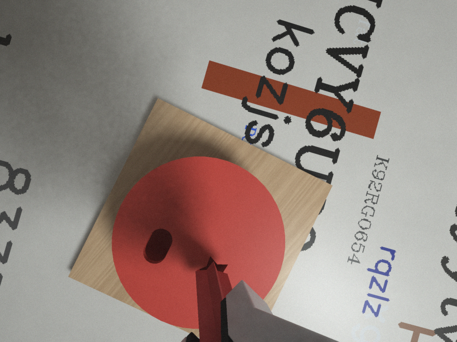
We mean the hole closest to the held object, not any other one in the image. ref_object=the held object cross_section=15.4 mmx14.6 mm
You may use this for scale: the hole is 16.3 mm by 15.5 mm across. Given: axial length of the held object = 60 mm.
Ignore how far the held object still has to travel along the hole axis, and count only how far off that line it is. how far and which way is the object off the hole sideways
1.0 mm left

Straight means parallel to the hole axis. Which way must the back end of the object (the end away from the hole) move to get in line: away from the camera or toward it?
Toward it

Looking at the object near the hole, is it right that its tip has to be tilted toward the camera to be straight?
No

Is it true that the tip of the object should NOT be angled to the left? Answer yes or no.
yes

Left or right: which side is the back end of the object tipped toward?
Right

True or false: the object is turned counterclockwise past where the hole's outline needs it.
False

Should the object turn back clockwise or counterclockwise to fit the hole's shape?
counterclockwise

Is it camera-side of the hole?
Yes.
